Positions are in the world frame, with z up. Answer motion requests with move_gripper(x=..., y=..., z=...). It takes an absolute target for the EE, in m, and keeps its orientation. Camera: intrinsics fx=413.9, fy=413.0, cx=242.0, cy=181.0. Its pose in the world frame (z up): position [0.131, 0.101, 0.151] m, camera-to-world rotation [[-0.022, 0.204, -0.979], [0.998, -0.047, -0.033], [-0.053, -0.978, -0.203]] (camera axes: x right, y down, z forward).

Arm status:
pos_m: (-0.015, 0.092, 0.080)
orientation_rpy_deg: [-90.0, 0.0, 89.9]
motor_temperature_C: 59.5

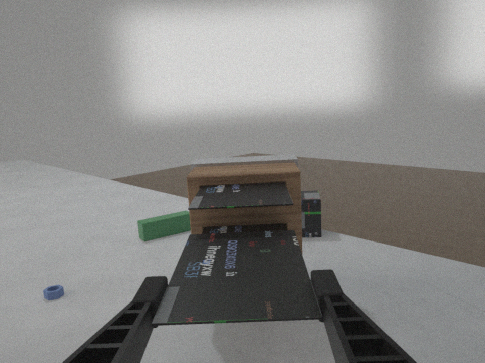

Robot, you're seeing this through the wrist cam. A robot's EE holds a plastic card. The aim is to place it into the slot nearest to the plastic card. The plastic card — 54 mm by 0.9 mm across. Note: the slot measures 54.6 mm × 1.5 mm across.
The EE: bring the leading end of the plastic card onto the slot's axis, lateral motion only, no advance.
move_gripper(x=-0.015, y=0.092, z=0.080)
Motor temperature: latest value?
59.5 C
